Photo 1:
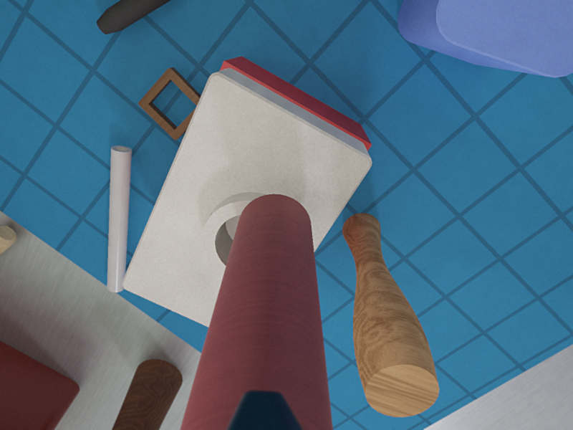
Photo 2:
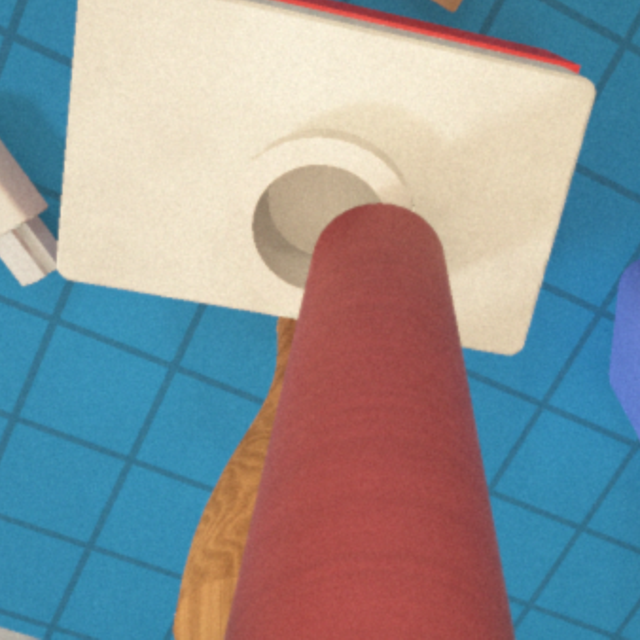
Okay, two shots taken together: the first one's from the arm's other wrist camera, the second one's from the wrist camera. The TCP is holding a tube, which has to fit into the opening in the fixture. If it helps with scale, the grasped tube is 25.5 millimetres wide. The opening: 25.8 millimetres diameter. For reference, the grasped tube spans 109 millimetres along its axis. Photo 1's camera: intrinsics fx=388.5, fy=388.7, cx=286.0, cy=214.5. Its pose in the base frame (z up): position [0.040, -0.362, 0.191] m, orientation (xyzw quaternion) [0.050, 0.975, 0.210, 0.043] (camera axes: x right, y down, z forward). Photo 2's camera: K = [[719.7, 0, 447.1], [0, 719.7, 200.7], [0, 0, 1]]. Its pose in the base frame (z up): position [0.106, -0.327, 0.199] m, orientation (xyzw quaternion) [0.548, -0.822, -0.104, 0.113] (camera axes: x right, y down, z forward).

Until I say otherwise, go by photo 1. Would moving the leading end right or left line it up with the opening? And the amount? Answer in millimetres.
7.0 mm left
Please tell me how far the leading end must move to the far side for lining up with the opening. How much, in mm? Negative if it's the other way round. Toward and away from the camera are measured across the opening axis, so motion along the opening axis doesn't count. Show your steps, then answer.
Photo 1: leading end at (274, 227), opening at (249, 246)
Photo 2: leading end at (379, 265), opening at (320, 229)
Let g be the gap along the axis, d the offset away from photo 1's camera, and s the offset to the right in photo 1
s ≈ 7.0 mm
In photo 1 it looks -8.6 mm out along the axis: 0.51 g + 0.86 d - 0.04 s = -8.6
In photo 2 it looks 12.5 mm across the axis (right is positive): -0.95 d + 0.32 s = 12.5
Solving: g = 1.9 mm, d = -10.8 mm
=> 10.8
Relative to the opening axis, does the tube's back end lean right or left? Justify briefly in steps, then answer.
Leading end at (274, 227)
50 mm back along its center line: (266, 325)
If it were straight, that would be at (255, 324)
The difference has a component of 11.3 px right
At about 4.31 px/mm, that's 11.3 / 4.31 = 2.6 mm
Its back end leans asin(2.6 / 50) = 3° that way, so its leading end points left
=> right
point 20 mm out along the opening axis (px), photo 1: (240, 277)
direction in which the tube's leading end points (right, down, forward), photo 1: [0.01, -0.42, 0.91]
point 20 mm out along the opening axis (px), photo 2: (309, 270)
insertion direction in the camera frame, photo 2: [-0.07, -0.29, 0.95]
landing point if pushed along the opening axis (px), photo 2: (379, 261)
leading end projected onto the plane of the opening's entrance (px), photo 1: (275, 225)
